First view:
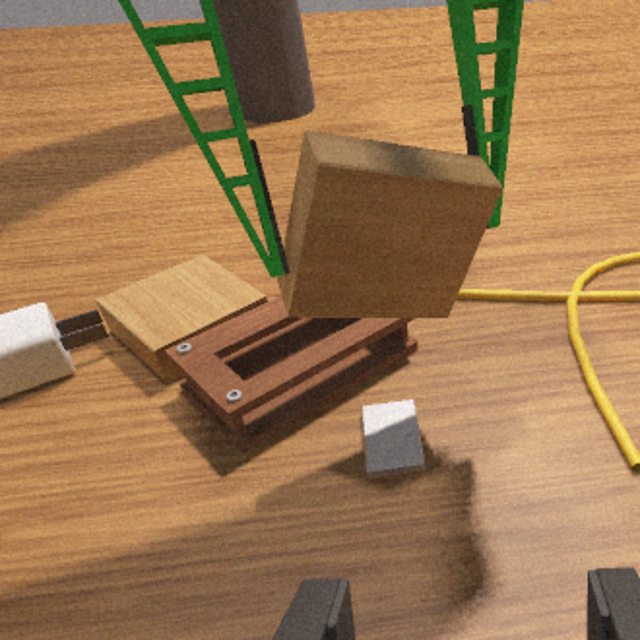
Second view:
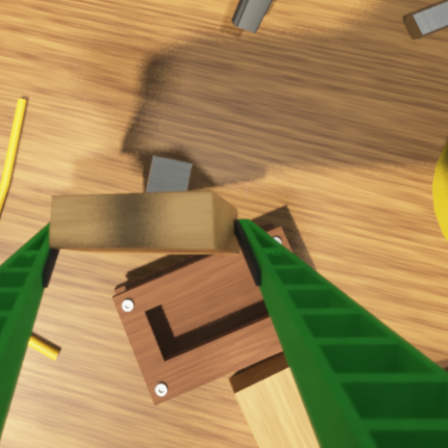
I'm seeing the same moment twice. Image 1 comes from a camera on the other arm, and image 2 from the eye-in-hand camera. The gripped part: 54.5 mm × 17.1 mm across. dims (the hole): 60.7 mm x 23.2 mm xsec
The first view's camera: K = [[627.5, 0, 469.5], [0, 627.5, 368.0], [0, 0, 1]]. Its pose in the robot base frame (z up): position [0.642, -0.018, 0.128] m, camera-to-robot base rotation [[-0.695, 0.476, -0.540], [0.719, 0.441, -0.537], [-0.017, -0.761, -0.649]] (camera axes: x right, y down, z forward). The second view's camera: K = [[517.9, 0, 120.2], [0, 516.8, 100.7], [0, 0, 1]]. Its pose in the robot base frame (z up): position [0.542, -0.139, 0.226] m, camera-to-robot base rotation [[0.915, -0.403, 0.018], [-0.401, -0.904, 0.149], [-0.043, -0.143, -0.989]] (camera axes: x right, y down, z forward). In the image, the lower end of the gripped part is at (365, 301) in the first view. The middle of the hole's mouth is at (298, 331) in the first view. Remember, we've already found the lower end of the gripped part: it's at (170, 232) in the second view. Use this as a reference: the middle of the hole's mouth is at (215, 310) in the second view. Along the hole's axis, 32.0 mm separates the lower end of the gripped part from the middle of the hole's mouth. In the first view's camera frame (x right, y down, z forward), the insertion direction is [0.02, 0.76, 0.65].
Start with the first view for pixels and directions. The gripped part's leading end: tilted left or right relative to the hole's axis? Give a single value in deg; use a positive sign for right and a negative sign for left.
-19
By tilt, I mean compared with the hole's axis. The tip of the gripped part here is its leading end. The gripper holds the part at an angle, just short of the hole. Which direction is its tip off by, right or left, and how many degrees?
Left, 19 degrees
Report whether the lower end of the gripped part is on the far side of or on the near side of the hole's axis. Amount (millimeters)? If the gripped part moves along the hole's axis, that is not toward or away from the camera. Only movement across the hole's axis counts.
near side, 35.1 mm
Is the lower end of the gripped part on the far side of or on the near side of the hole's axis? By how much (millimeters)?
near side, 35.1 mm
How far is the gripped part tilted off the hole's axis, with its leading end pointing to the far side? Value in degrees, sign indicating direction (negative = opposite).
+8
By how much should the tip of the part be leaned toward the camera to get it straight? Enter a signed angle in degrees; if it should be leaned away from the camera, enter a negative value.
8°
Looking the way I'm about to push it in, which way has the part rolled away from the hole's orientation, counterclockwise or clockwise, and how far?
Clockwise, 22°.
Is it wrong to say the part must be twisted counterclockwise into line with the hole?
No
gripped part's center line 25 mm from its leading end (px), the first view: (384, 239)
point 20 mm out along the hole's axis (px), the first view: (287, 289)
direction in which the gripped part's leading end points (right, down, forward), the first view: [-0.34, 0.69, 0.64]
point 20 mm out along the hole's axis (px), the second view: (222, 322)
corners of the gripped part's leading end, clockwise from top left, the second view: (109, 213), (236, 210), (238, 253), (108, 252)
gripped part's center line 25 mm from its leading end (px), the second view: (152, 227)
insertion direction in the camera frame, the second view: [0.04, 0.14, 0.99]
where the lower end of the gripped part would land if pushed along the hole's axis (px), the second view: (167, 224)
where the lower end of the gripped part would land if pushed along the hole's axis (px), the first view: (376, 374)
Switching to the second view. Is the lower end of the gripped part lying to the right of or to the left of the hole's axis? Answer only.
left
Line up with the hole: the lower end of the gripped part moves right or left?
right
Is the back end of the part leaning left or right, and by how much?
Left, 18°
